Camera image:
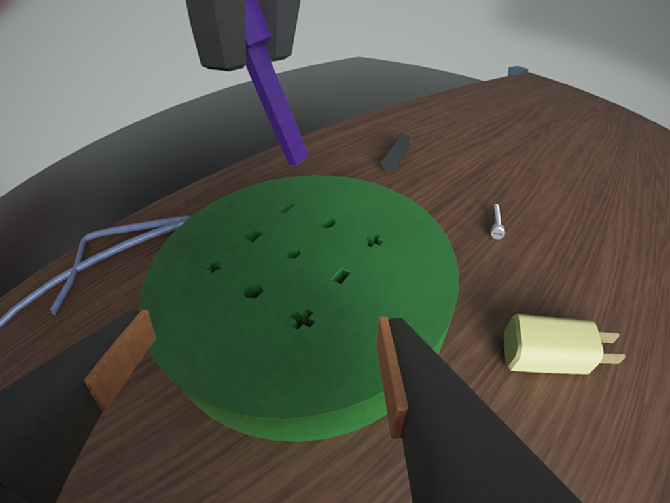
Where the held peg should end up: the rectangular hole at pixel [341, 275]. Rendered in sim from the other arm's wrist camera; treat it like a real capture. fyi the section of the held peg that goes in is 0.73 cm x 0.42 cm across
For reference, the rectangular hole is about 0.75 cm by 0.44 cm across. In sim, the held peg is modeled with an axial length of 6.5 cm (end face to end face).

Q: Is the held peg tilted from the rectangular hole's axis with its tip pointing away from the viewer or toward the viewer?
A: Toward
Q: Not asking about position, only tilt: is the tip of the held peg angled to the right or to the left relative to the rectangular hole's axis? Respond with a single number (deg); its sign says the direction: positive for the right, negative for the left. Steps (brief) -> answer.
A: Tip at [298, 160]
30 mm back along its center line: [267, 86]
If it were straight, that would be at [288, 81]
The difference has a component of 21.7 px to the left
At about 3.0 px/mm, that's 21.7 / 3.0 = 7.2 mm
Its rear end leans asin(7.2 / 30) = 14° that way, so its tip points to the right
=> 14
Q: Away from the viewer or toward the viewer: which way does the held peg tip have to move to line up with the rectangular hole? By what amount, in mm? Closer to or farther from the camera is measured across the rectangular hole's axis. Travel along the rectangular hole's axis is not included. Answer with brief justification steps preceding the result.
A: Tip at [298, 160], rectangular hole at [341, 275]
Gap along the axis ≈ 48.7 mm
Pushed straight in, it lands at [311, 256]
Its miss has a component of 22.2 px away from the viewer
Scale that way ≈ 1.58 px/mm
Offset = 22.2 / 1.58 = 14.1 mm
=> Toward, 14.1 mm
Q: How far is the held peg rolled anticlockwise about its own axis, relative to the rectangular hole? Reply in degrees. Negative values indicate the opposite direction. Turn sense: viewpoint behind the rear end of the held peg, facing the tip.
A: -1
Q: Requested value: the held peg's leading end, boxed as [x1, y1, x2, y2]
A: [288, 155, 308, 165]
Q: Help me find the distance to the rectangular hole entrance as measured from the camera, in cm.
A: 14.1 cm
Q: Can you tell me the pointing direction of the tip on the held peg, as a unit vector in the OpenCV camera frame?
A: [0.30, 0.72, 0.63]
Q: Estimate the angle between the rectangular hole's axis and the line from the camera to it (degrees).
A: 44 deg
